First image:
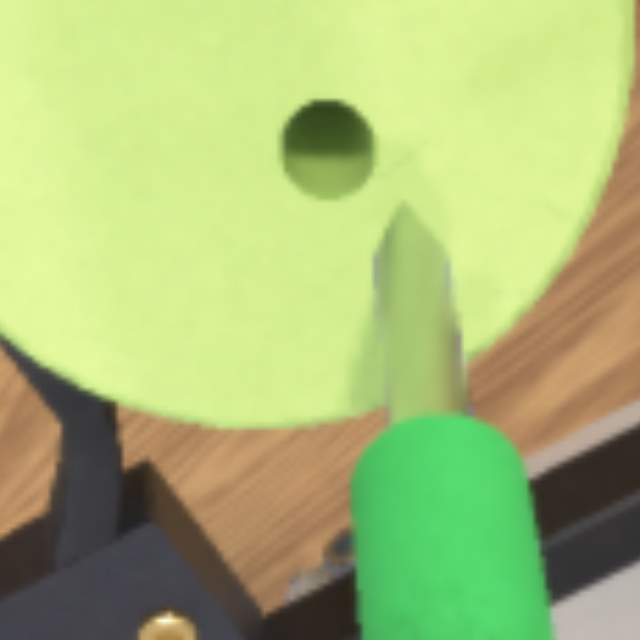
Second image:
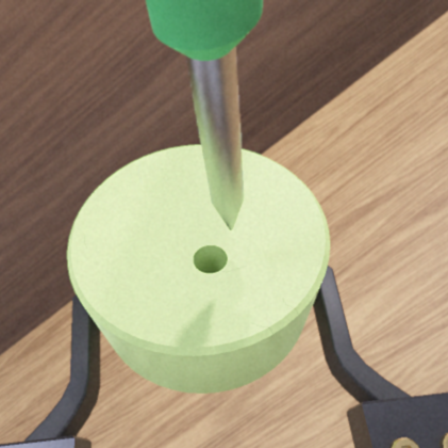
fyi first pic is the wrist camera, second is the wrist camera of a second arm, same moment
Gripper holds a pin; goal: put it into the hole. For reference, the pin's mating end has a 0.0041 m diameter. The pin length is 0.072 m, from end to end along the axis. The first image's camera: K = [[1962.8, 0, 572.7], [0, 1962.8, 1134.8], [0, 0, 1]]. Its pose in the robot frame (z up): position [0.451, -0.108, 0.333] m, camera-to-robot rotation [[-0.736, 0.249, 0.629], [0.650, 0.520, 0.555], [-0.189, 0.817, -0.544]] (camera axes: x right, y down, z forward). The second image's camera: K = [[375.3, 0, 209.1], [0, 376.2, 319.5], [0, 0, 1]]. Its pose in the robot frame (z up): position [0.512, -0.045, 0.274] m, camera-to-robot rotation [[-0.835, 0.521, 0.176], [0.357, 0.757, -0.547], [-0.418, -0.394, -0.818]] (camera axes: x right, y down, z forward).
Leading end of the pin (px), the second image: [231, 228]
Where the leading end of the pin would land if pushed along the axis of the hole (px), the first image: [387, 145]
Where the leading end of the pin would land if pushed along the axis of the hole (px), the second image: [230, 263]
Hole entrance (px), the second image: [210, 259]
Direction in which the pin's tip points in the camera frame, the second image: [0.12, 0.39, 0.91]
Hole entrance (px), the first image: [328, 150]
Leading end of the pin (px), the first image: [403, 206]
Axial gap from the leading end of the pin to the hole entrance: 8 mm
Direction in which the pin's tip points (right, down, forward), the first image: [-0.12, -0.80, 0.59]
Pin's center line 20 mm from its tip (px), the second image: [214, 88]
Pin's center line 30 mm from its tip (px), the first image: [446, 551]
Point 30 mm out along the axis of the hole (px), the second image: [194, 49]
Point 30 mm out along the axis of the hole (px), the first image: [383, 412]
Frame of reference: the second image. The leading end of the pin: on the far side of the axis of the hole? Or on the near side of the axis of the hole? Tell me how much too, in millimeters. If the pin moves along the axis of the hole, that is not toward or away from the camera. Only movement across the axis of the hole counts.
Near side, 1 mm
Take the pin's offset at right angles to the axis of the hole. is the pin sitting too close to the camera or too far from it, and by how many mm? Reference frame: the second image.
too close to the camera, 1 mm
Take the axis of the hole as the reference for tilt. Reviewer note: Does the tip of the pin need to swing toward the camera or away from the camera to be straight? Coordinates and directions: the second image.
The tip needs to swing 4° toward the camera.
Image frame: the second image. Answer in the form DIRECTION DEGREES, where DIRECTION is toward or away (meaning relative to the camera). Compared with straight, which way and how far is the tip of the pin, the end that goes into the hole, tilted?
away 4
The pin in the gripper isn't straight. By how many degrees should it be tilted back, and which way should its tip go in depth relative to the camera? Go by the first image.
4°, tip away from the camera
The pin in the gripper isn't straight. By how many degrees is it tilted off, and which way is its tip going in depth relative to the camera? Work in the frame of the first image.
4°, tip toward the camera
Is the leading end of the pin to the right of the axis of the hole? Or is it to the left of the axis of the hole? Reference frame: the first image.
Right
